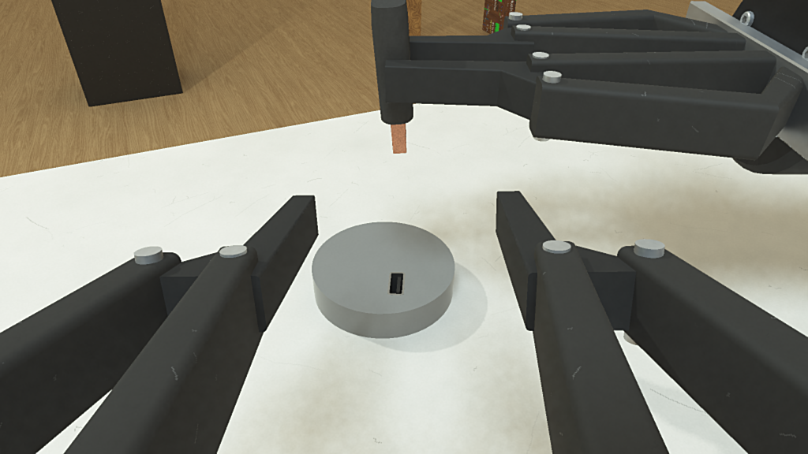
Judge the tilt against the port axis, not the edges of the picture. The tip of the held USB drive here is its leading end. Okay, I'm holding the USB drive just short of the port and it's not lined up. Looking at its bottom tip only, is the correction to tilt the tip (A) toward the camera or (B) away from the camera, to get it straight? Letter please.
A
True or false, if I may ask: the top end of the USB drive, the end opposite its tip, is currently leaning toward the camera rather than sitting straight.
True
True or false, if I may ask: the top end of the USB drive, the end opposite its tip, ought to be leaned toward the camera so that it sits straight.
False
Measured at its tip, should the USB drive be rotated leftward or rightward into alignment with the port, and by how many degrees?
Leftward, 4°
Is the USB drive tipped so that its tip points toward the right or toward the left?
Its tip points toward the right.
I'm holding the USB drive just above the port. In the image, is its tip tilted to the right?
Yes
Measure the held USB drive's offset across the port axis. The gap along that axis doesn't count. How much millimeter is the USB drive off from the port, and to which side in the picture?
1.0 mm to the right
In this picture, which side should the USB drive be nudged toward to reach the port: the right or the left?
It should be nudged toward the left.
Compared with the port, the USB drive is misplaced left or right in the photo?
Right
